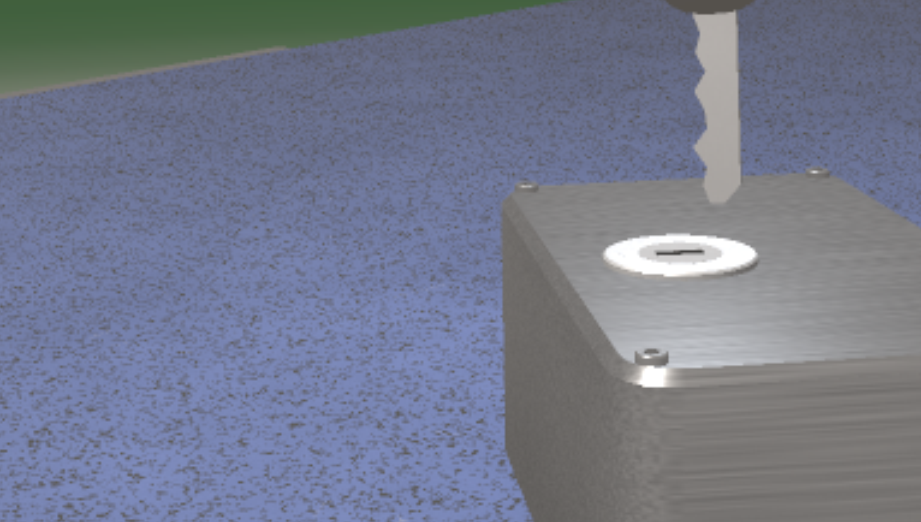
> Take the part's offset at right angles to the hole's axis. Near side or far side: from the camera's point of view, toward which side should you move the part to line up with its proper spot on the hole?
Near side
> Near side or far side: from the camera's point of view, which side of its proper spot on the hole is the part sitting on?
Far side
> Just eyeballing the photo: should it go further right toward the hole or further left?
It should go further left.
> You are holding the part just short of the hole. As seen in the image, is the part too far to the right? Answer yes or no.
Yes
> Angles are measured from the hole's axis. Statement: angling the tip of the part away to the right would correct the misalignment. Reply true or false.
false
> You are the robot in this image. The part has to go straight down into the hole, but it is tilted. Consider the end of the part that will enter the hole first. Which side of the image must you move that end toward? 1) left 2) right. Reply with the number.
1
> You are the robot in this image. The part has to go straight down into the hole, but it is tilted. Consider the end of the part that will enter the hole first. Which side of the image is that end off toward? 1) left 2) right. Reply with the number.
2
